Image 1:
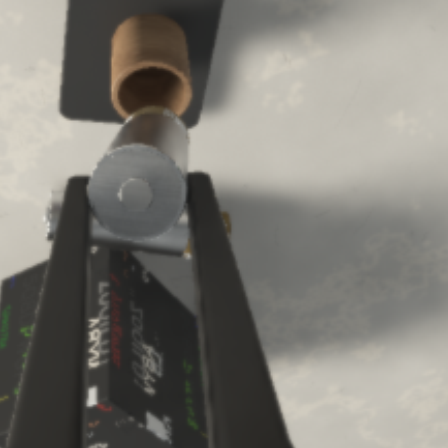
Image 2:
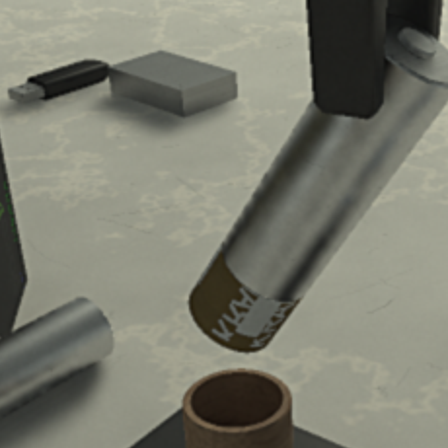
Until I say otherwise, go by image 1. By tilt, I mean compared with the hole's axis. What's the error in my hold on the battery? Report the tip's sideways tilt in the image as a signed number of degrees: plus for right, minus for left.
3°
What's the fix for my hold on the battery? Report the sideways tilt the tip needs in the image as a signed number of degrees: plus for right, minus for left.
-3°
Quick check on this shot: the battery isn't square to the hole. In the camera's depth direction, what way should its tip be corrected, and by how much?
Toward the camera, 32°
